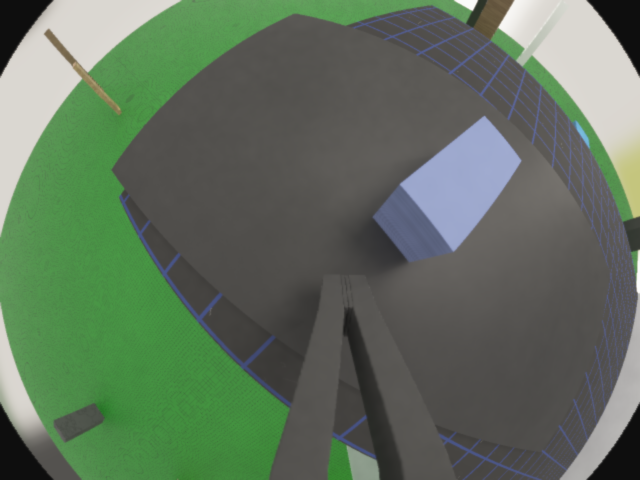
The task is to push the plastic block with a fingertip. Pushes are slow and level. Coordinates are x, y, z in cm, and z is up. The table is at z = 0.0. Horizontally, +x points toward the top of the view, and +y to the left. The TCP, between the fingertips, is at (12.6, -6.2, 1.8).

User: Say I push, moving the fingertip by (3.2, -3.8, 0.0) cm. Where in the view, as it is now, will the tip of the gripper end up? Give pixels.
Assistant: (411, 227)

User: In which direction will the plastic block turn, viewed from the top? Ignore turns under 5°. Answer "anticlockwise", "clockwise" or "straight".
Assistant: straight

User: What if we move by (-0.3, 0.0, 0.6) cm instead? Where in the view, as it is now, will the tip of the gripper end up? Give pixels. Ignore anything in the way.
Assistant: (344, 298)

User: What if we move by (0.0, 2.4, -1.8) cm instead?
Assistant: (297, 289)
